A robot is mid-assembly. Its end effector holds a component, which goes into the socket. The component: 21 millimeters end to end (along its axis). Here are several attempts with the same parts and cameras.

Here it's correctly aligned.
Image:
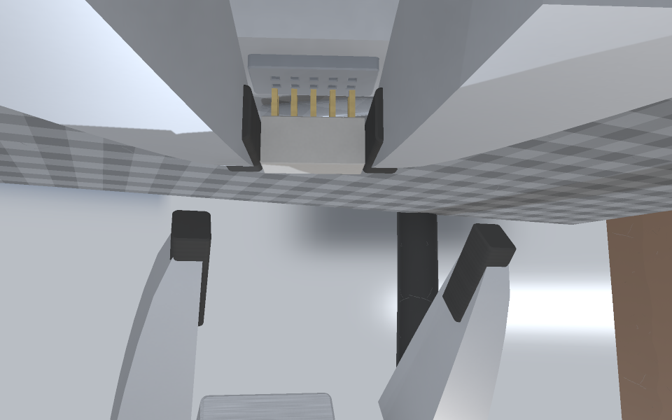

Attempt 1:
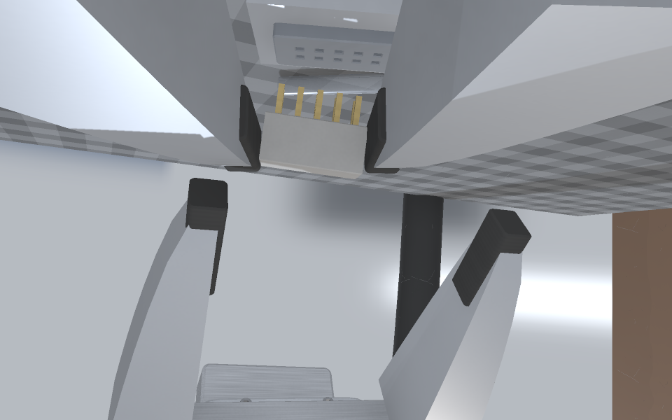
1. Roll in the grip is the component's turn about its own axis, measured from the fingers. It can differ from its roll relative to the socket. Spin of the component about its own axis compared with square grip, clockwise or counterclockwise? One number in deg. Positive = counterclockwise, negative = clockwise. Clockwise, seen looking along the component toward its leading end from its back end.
-4
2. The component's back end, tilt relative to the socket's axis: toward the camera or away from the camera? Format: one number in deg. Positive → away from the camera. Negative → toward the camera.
3
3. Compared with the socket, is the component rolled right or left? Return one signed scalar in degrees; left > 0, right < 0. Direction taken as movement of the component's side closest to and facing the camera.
-4
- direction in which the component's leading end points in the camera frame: [0.13, -0.99, 0.06]

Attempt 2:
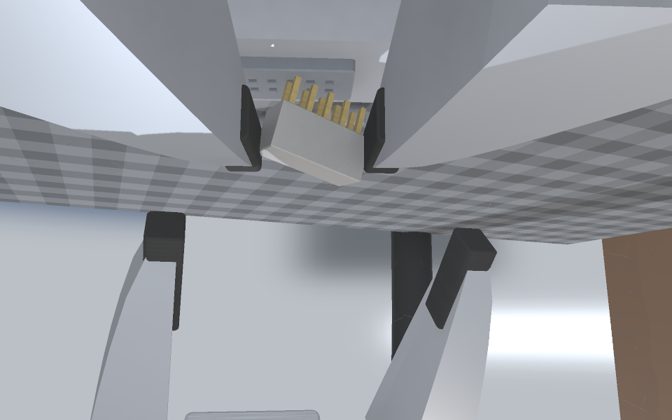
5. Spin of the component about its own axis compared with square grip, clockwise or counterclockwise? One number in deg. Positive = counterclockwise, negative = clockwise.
-27
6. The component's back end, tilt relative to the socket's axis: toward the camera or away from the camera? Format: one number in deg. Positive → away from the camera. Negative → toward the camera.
0
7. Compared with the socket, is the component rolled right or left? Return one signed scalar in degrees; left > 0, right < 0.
-27
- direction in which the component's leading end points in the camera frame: [0.24, -0.95, 0.22]

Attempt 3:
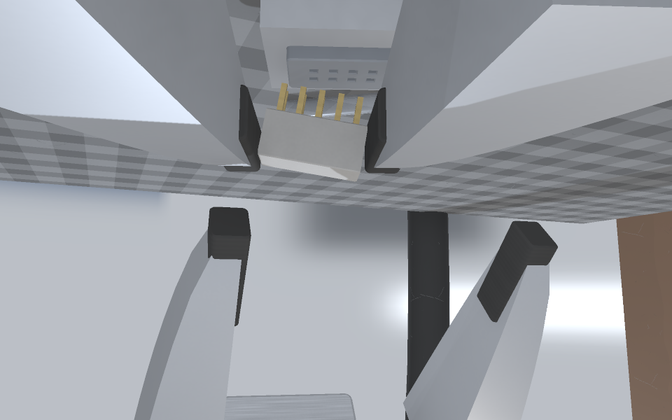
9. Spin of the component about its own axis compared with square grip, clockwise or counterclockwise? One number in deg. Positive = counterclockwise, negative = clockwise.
0
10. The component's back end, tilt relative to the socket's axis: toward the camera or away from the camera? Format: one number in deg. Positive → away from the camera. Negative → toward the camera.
-1
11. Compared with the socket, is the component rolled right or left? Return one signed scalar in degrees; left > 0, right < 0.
0
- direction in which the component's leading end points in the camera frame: [0.17, -0.97, 0.17]

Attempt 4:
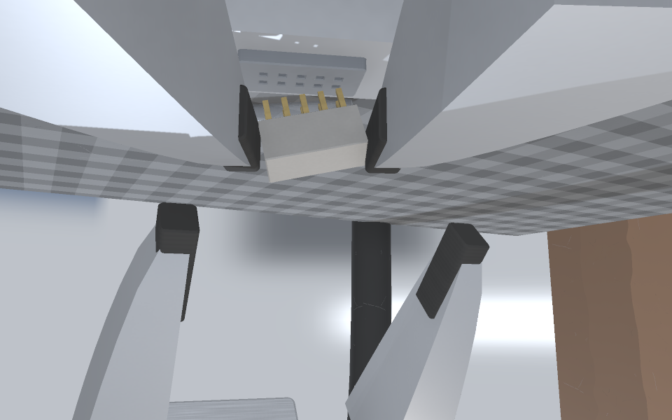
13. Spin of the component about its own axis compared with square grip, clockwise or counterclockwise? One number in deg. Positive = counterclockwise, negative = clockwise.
2
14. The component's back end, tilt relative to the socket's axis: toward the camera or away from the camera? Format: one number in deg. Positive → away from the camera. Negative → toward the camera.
-19
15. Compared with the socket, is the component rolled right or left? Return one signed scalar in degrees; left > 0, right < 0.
6
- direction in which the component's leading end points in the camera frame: [-0.22, -0.86, 0.47]

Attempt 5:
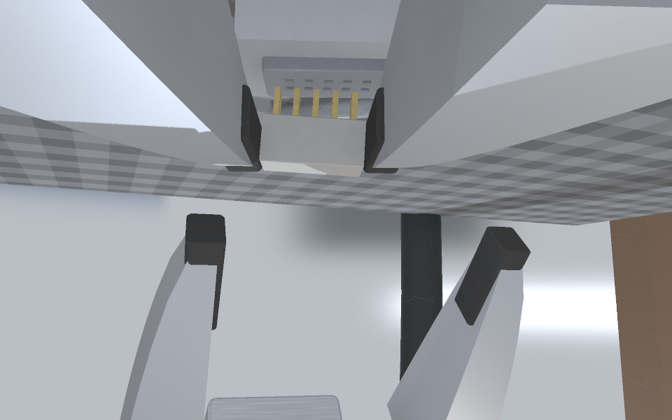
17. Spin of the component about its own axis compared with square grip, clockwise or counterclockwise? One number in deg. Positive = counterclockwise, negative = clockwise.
0
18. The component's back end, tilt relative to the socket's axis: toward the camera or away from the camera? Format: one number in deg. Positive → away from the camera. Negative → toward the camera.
0
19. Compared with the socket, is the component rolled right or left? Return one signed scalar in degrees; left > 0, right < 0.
0
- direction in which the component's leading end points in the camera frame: [0.06, -0.99, 0.16]

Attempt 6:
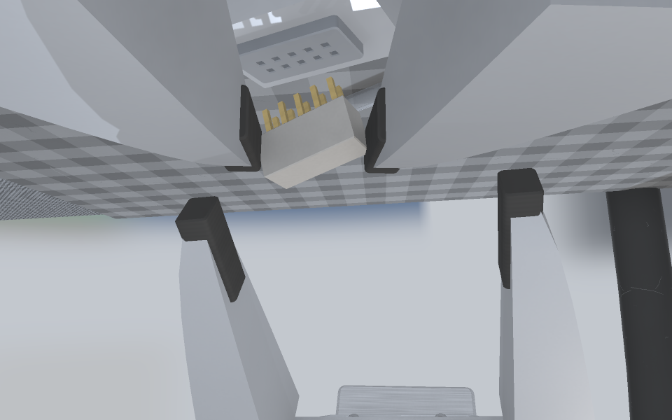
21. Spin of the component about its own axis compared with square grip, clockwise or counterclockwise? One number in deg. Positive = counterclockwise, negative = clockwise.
28
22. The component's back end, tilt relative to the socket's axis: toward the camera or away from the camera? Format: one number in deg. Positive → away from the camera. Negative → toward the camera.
-11
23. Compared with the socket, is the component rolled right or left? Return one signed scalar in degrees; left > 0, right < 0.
-2
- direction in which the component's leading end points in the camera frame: [-0.23, -0.90, 0.37]

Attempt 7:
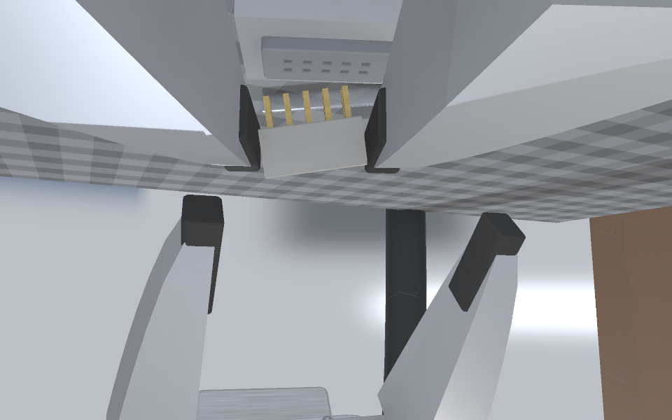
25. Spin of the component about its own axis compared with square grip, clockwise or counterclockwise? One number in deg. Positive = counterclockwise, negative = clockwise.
-1
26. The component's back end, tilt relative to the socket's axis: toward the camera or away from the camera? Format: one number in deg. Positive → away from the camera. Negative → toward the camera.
14
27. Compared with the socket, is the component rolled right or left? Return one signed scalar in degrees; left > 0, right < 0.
2
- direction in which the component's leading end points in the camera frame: [-0.13, -0.99, -0.09]
